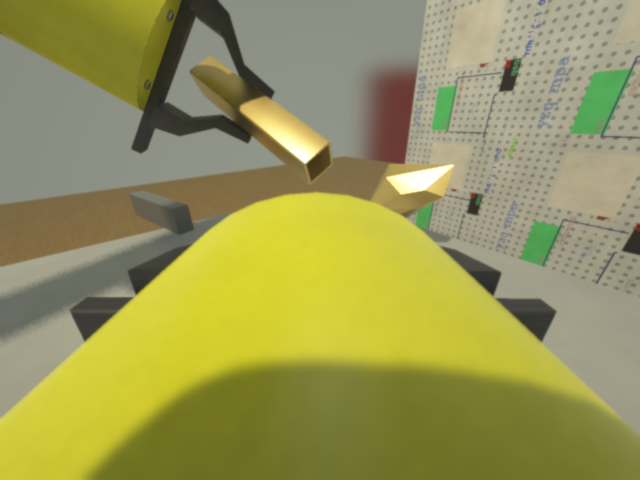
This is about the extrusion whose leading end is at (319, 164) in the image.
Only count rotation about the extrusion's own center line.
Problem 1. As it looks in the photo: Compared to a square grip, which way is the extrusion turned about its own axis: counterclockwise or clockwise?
clockwise
